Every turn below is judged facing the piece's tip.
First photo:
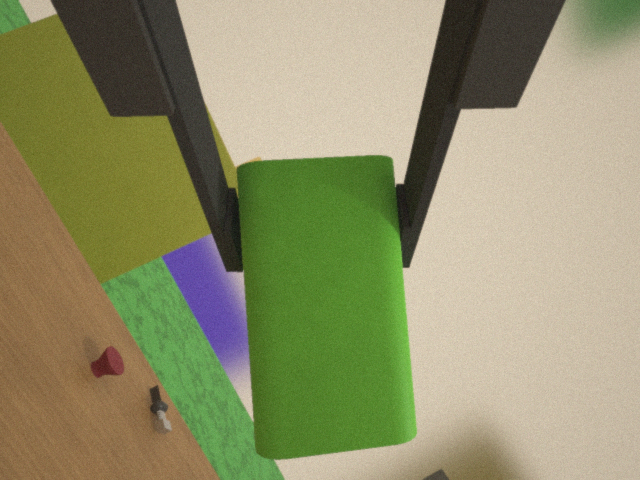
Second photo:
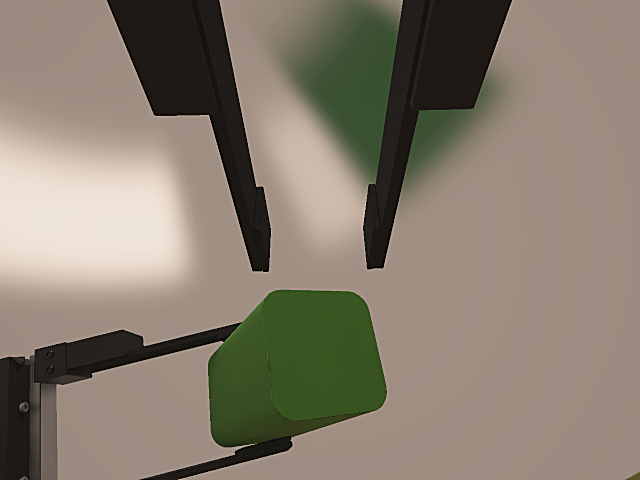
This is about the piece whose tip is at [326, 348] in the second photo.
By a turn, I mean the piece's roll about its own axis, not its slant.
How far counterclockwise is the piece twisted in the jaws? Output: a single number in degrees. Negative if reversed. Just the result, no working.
-6

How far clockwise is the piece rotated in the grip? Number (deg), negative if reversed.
6

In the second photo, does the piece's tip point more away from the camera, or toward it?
Toward
